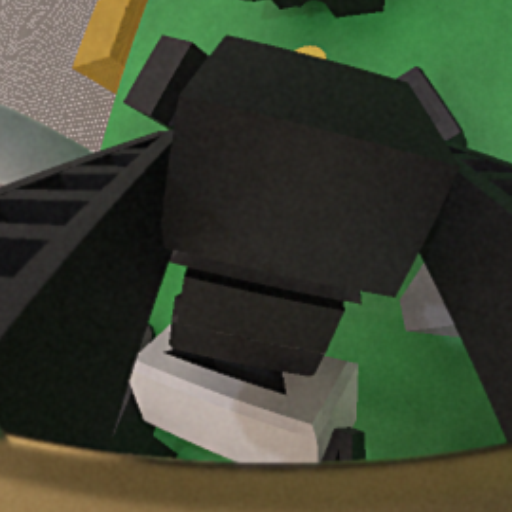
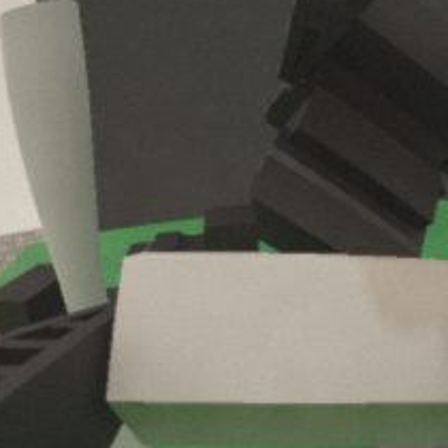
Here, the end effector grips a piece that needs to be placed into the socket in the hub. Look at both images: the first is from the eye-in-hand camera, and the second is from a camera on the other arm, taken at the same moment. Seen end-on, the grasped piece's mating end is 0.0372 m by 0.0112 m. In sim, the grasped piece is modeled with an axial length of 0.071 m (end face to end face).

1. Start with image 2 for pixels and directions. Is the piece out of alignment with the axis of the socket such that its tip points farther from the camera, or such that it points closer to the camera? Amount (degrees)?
closer, 3°
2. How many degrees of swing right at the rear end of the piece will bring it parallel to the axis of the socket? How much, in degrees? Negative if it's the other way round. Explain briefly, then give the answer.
Tip at (318, 258)
50 mm back along its center line: (376, 103)
If it were straight, that would be at (306, 90)
The difference has a component of 69.5 px right
At about 4.08 px/mm, that's 69.5 / 4.08 = 17.0 mm
Its rear end leans asin(17.0 / 50) = 20° that way, so its tip points left
Answer: -20
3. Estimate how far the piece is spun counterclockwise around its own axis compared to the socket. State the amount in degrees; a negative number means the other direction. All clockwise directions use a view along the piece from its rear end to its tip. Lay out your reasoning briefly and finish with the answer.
Across its tip, its midline runs from (242, 211) to (386, 302)
Matched to the socket, that would run from (234, 231) to (403, 287)
So it's rolled about 25° counterclockwise
Answer: +25
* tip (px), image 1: (243, 348)
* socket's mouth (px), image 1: (232, 359)
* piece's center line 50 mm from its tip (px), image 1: (292, 185)
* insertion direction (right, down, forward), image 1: [0.07, 0.93, 0.37]
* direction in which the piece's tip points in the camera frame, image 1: [-0.24, 0.83, 0.50]
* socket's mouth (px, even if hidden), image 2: (292, 291)
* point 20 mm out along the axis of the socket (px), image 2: (289, 206)
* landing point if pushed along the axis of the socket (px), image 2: (320, 289)
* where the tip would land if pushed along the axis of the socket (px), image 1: (246, 366)
